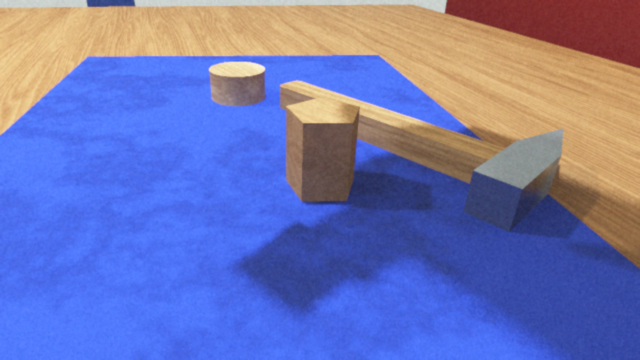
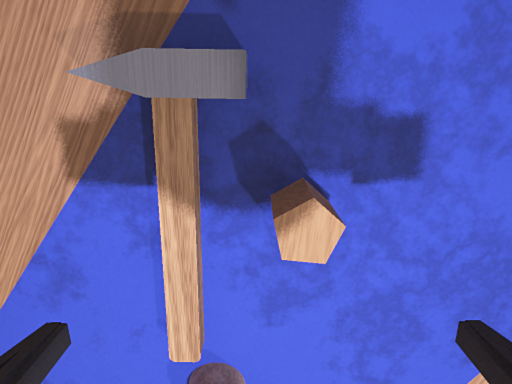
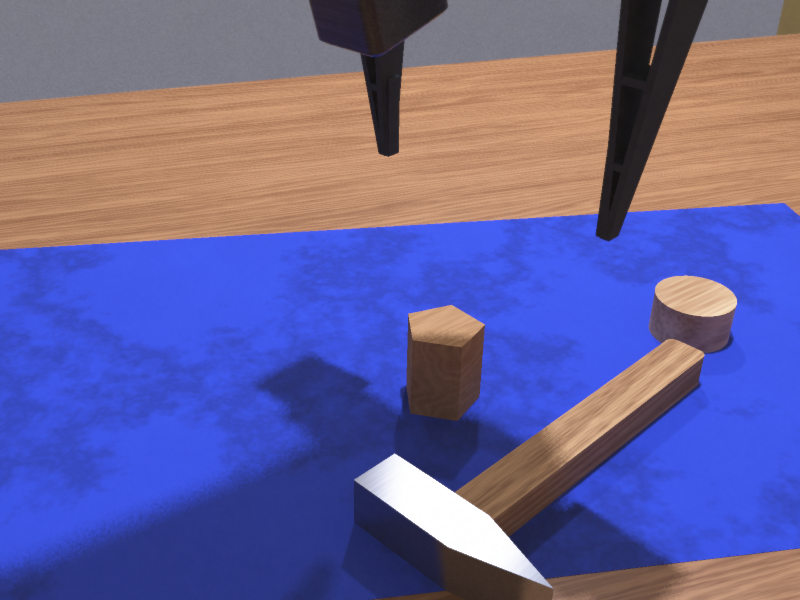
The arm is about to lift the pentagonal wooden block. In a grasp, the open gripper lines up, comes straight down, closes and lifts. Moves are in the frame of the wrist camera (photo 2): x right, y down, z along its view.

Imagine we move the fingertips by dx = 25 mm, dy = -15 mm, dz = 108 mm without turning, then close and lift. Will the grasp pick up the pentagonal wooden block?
Yes
